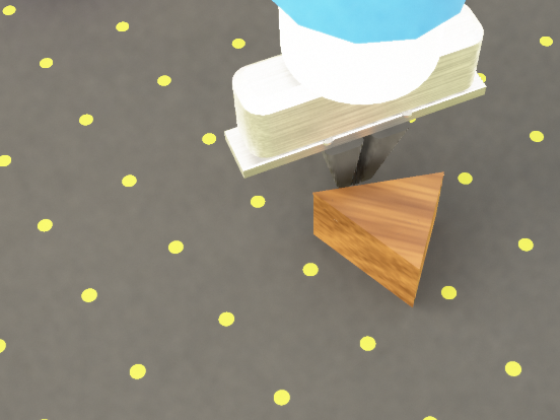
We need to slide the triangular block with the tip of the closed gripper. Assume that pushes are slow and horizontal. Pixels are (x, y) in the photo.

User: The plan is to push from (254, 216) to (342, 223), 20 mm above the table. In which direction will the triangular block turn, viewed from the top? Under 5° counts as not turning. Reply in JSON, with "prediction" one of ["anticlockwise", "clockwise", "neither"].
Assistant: {"prediction": "clockwise"}
